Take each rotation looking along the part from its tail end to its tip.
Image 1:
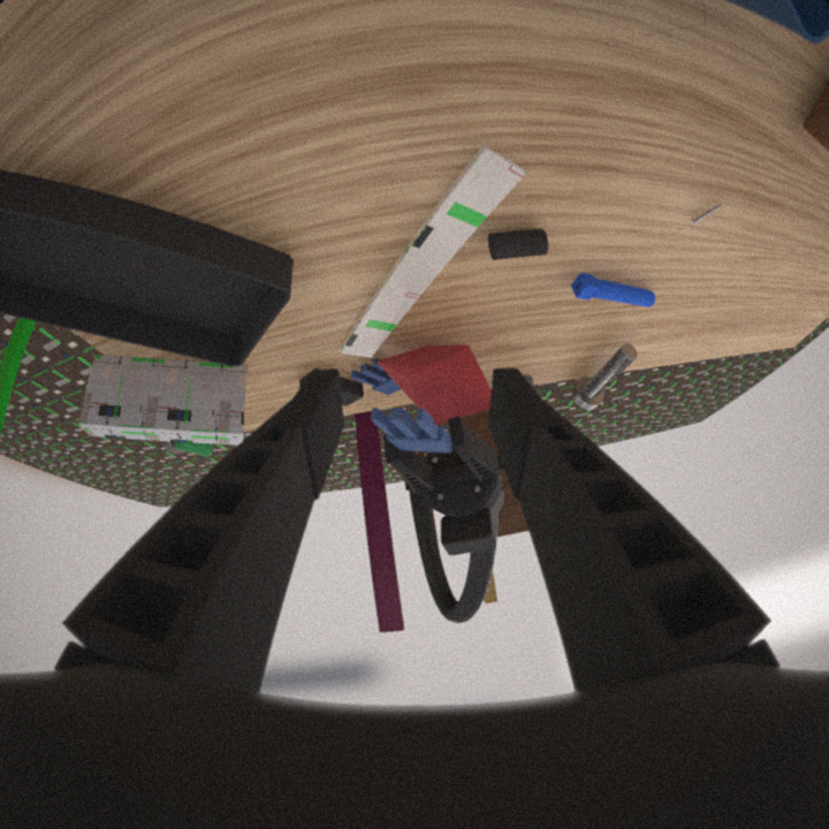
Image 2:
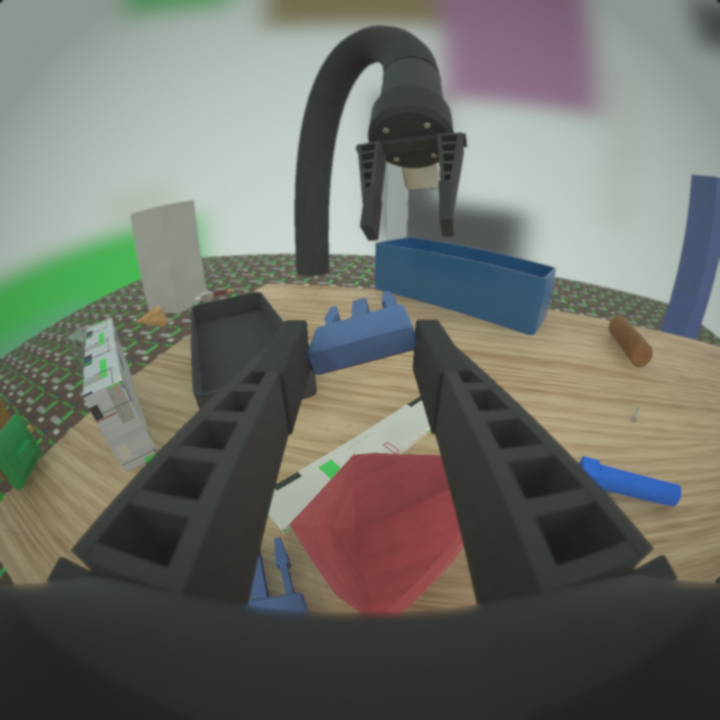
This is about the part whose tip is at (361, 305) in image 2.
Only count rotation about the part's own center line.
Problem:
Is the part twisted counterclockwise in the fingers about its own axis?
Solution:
Yes

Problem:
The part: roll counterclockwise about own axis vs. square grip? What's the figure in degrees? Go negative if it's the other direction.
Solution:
16
